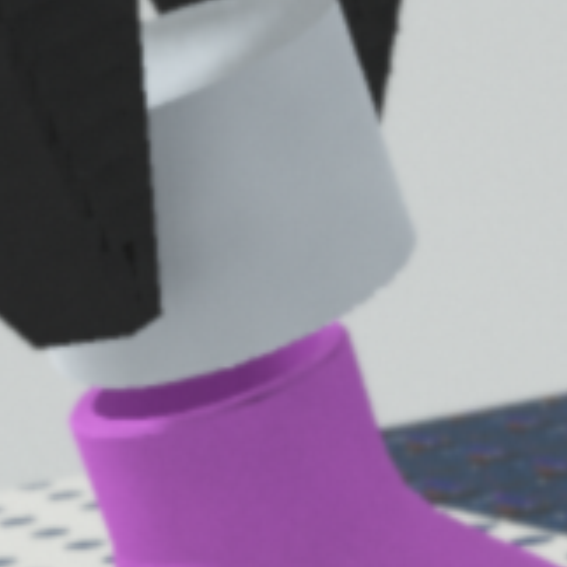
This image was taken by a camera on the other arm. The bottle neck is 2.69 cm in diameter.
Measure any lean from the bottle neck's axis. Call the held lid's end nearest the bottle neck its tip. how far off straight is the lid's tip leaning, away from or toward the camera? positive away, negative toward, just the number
+3.4°
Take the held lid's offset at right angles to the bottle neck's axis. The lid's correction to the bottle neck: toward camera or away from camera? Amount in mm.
Away from camera, 14.9 mm.
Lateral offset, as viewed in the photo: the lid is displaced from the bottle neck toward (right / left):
Right
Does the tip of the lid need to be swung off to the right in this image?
No.
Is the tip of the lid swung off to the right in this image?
Yes.
